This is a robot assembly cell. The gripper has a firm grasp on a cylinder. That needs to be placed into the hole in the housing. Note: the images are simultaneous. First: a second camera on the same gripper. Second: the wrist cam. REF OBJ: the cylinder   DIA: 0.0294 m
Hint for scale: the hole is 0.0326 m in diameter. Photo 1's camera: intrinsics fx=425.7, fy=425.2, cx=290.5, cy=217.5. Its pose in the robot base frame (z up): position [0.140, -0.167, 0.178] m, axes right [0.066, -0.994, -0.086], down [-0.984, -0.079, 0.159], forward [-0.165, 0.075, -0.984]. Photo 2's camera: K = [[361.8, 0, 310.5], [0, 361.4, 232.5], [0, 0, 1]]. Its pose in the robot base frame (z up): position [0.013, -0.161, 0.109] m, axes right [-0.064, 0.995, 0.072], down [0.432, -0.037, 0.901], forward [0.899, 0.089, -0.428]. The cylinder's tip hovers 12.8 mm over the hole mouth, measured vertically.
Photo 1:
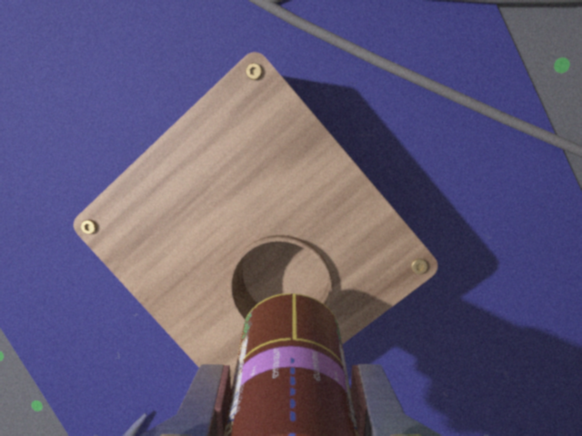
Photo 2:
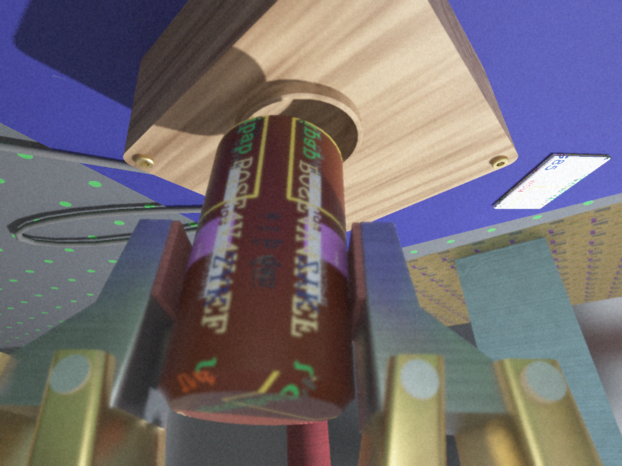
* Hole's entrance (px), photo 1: [279, 289]
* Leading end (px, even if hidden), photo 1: [291, 332]
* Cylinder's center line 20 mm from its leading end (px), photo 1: [291, 377]
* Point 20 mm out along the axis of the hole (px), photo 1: [271, 311]
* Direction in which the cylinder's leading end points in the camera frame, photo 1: [0.00, -0.34, 0.94]
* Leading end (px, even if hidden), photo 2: [280, 162]
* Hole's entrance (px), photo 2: [299, 143]
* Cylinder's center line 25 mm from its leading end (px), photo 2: [272, 250]
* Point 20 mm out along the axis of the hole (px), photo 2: [303, 207]
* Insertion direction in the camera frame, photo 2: [-0.07, -0.90, 0.43]
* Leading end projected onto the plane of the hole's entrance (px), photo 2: [278, 121]
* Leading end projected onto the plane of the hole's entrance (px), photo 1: [294, 316]
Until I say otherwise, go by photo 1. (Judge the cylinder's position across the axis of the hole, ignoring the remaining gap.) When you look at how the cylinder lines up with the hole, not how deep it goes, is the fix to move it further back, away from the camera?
No
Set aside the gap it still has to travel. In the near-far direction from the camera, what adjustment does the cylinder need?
Move it nearer the camera.
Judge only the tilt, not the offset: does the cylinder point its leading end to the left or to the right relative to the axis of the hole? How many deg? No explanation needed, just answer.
7 degrees left
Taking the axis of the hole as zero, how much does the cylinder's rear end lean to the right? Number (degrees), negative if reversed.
7
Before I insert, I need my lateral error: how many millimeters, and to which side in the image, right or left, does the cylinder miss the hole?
7 mm, right
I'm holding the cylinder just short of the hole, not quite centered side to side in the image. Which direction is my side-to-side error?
Rightward.
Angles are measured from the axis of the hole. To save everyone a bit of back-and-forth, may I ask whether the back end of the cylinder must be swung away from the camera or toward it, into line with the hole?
Toward
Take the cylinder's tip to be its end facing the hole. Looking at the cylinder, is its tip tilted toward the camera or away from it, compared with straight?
toward
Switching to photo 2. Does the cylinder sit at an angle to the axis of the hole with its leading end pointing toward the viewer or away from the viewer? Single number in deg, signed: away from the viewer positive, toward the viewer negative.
11
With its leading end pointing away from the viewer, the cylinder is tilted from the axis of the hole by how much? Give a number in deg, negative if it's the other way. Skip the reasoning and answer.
11
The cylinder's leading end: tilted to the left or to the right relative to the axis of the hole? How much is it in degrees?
5 degrees right
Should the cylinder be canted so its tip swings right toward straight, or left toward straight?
Left
